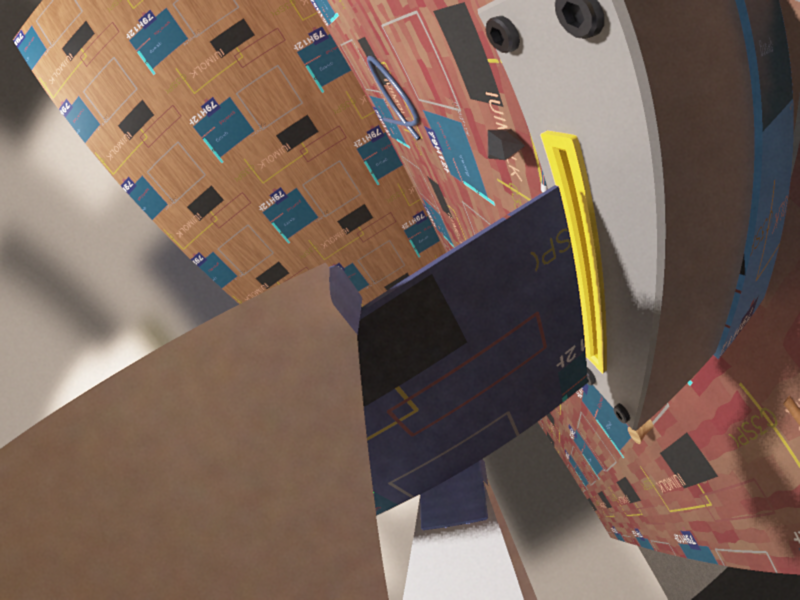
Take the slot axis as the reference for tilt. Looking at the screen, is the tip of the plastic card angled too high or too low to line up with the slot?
Too high
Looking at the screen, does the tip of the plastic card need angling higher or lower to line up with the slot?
Lower
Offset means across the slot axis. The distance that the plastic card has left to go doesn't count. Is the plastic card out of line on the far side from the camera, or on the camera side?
On the far side from the camera, 1 mm.
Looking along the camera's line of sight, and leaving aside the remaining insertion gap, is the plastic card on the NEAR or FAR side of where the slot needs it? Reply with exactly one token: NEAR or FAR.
FAR
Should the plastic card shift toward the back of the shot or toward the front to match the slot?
Toward the front
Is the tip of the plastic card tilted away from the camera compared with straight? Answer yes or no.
yes
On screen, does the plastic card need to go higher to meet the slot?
Yes
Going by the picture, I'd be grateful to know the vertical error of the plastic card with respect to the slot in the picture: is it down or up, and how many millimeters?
Down, 4 mm
